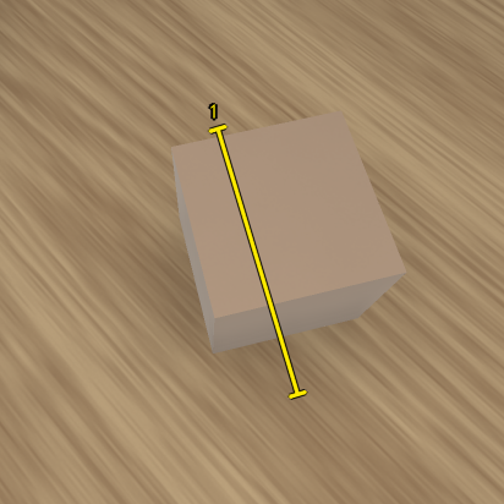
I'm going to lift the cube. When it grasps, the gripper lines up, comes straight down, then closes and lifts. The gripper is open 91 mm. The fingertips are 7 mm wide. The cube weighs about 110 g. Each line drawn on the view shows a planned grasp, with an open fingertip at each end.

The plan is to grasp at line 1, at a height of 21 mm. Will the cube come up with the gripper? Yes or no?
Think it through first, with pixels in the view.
Open fingertips: [217, 128] and [297, 394]
Way in: clear.
The fingers overlap it by 29 mm from their tips.
Width at the pads: 49 mm
Once gripped, the pads press on it head-on.
Weight: about 110 g
Center of mass: [272, 240], 6 mm horizontally from the middle of where it's gripped
The pads can hold that.
Answer: Yes
